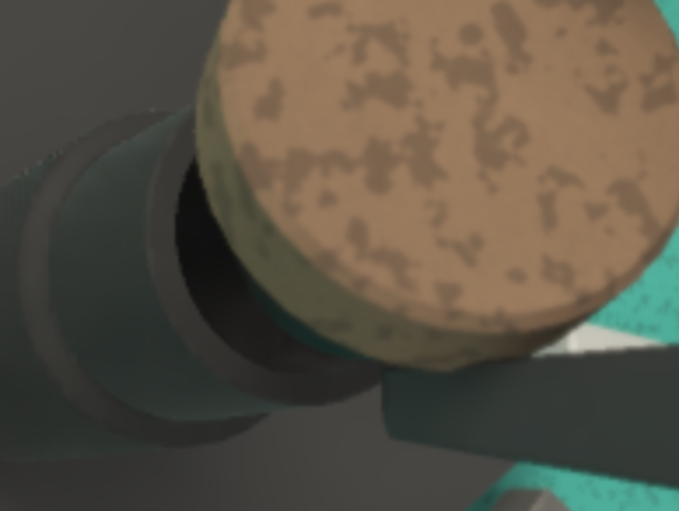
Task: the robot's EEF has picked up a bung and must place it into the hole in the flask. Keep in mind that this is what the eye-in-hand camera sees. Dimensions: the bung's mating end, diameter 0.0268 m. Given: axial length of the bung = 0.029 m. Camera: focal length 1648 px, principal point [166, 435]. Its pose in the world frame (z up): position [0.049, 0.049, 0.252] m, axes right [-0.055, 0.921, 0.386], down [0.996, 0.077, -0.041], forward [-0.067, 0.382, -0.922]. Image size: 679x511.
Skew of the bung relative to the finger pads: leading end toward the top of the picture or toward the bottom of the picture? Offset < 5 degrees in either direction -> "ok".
Down
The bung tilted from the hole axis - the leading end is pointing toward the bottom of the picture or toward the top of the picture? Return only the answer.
Down
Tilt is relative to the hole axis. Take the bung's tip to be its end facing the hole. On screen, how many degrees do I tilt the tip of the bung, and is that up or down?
16.7°, up
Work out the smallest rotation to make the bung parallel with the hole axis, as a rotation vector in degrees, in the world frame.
[-13, 13, 0]
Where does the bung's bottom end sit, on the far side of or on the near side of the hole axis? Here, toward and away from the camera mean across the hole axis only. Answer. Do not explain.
Near side
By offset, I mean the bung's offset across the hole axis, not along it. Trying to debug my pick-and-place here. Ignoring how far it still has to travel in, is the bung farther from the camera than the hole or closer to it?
Closer
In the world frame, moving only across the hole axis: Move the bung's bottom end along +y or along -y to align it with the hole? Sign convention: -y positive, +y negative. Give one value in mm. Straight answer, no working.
-2.1
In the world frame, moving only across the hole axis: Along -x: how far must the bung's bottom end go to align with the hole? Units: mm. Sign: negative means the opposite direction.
2.7
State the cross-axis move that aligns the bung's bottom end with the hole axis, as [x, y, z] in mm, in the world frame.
[-2.7, 2.1, 0.0]
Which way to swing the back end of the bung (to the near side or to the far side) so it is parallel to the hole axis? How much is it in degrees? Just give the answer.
6.9 degrees to the far side
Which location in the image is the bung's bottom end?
[356, 239]
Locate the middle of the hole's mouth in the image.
[303, 237]
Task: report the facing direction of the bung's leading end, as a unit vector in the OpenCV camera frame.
[-0.18, 0.28, 0.94]
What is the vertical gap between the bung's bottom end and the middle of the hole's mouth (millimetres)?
14.7
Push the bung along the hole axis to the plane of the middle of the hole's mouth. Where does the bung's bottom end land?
[283, 262]
